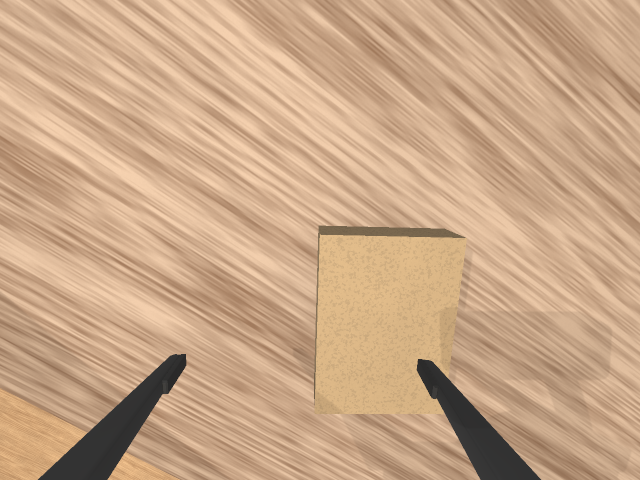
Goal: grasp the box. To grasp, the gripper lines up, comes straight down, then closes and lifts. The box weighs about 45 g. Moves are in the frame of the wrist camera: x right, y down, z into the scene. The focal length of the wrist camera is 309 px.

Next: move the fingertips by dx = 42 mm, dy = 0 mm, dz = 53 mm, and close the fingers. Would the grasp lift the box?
Yes

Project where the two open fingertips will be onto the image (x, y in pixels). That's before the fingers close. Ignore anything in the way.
[308, 321] and [463, 325]
